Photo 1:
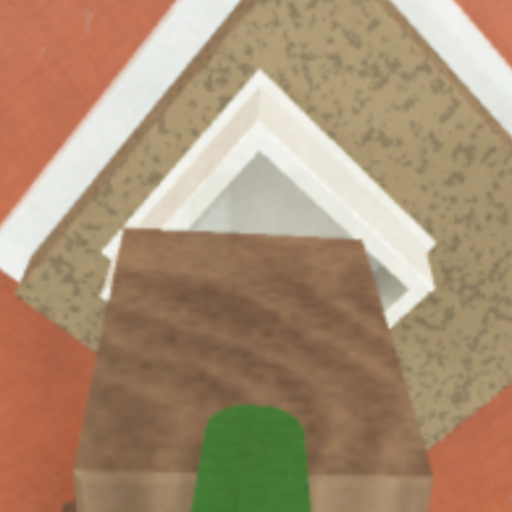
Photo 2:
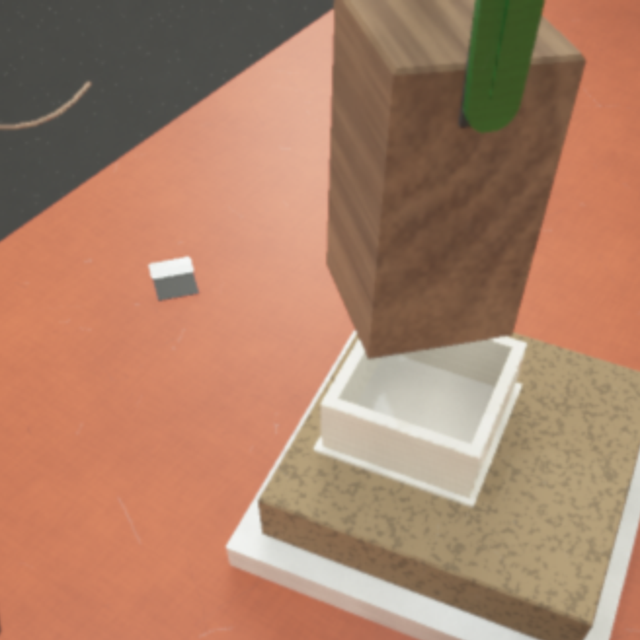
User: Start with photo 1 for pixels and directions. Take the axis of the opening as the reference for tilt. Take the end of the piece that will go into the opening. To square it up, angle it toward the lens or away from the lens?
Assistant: Toward the lens
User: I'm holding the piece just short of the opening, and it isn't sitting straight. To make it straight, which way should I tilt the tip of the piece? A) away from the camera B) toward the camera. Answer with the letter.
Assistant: B
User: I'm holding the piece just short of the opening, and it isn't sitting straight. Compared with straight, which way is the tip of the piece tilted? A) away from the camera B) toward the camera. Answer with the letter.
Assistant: A
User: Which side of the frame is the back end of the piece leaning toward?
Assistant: Right
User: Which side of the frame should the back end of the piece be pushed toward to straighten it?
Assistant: Left
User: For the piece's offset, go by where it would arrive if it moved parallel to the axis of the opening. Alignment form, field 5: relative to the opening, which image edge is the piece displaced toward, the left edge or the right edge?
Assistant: Left edge
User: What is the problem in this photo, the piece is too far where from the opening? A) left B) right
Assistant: A
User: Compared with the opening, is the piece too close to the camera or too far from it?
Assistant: Too close
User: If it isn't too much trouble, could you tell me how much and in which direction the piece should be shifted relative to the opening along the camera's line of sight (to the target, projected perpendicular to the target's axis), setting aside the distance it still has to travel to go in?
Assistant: 4 mm away from the camera
